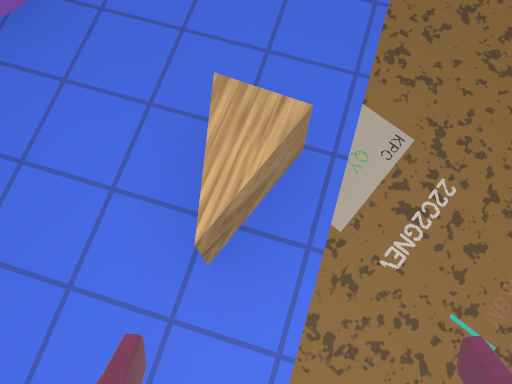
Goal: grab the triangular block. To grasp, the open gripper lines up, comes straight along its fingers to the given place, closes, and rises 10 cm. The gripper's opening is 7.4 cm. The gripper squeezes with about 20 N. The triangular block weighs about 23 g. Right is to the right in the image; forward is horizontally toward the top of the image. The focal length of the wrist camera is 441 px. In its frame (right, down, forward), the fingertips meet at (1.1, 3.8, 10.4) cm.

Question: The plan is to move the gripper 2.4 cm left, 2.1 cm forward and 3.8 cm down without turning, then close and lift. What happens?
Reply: The fingers miss it, and close on air.
